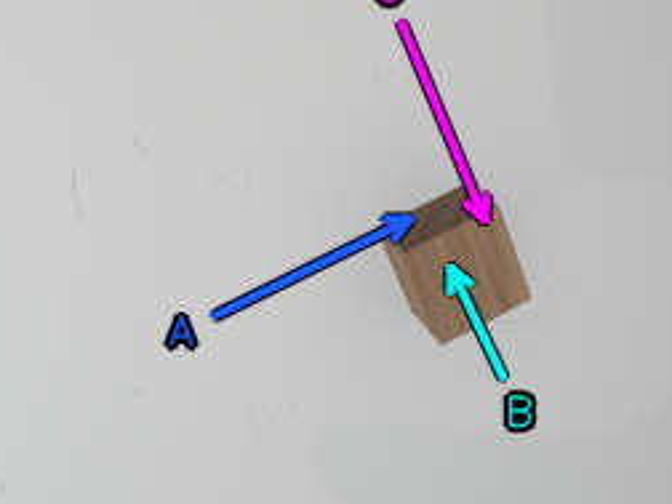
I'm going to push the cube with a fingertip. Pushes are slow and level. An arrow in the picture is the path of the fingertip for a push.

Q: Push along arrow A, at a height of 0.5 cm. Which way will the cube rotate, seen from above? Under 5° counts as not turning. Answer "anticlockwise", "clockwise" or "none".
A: clockwise
